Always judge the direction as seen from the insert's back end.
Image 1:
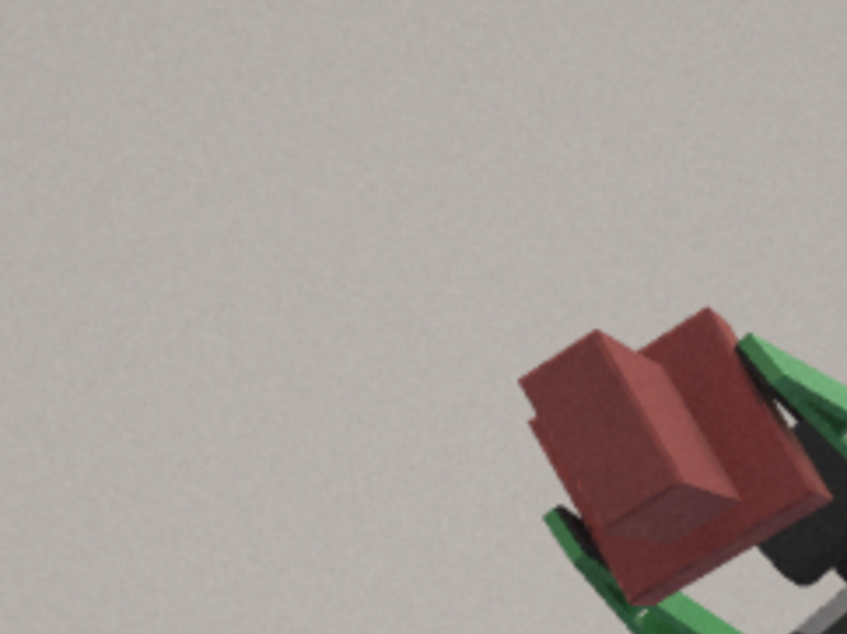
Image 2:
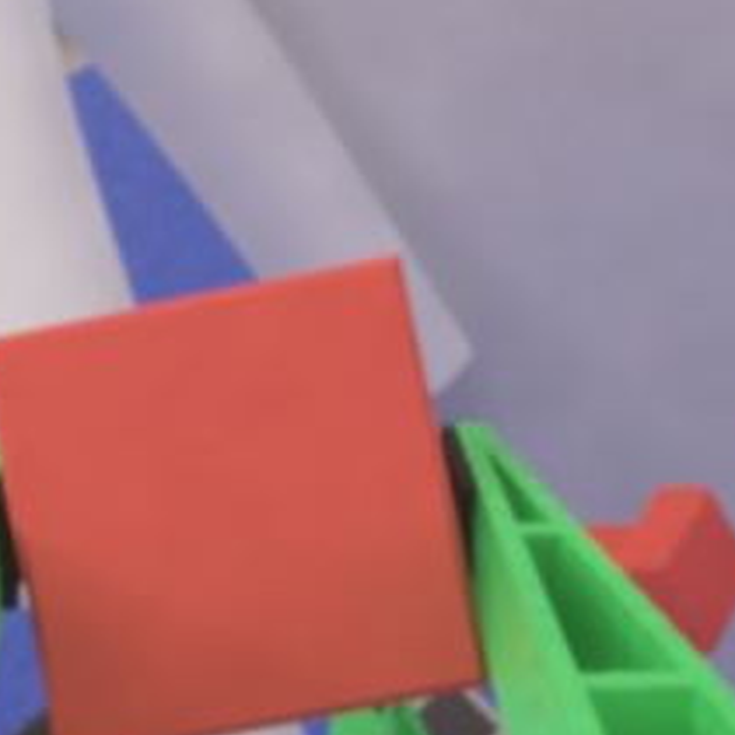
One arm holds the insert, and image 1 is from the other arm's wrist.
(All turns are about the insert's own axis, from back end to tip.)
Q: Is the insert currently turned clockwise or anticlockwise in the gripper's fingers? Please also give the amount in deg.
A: anticlockwise, 10°
